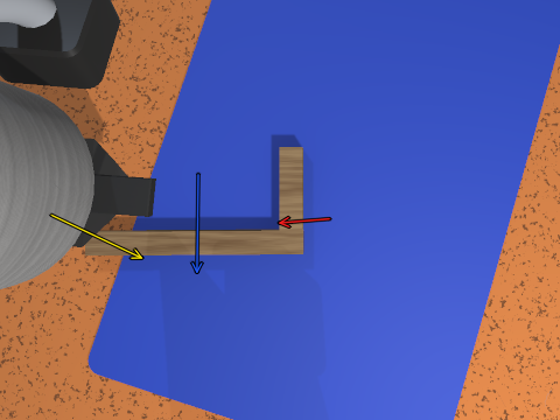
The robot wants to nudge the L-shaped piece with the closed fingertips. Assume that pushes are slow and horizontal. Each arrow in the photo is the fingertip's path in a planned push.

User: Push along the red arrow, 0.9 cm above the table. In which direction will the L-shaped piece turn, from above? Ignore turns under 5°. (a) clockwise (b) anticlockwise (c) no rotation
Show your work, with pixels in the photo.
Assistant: The push goes from (329, 218) to (279, 222).
In the photo, it goes mostly left.
The center of mass is at (223, 227).
The push's line passes through the center of mass.
Pushing left, through the center of mass, slides it with almost no turn.
Answer: c
